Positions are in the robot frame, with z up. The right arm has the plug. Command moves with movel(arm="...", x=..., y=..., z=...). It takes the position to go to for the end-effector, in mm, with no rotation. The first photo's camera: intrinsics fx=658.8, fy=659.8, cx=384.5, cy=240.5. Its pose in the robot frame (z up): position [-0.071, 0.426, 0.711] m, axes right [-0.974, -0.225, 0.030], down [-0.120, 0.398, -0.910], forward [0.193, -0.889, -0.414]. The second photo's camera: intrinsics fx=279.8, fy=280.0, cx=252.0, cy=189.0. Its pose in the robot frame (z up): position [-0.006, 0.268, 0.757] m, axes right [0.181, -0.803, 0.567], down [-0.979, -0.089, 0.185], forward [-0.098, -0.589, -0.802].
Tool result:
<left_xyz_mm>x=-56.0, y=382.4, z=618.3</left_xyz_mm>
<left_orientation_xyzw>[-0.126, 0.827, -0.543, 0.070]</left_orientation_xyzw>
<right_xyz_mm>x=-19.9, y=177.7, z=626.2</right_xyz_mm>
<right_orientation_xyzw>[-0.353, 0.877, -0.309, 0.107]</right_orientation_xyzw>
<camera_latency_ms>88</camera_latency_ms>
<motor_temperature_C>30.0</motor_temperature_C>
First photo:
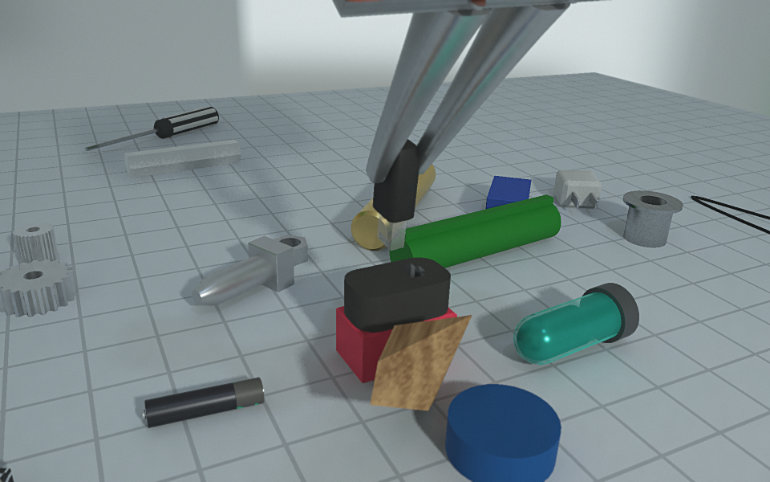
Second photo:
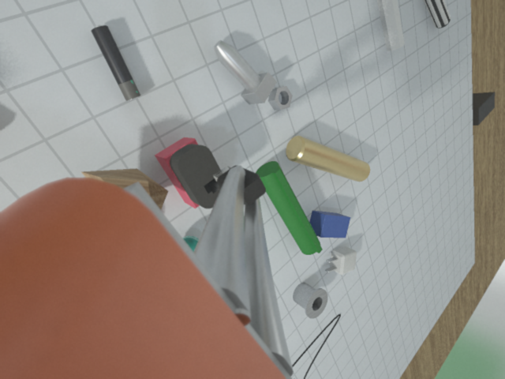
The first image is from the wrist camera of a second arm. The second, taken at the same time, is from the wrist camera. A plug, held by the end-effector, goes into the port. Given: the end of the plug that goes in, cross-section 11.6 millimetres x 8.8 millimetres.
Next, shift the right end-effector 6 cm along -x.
movel(arm="right", x=-79.9, y=177.7, z=626.2)

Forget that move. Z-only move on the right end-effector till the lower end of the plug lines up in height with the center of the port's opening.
movel(arm="right", x=-19.9, y=177.7, z=613.8)

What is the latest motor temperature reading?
30.0 C
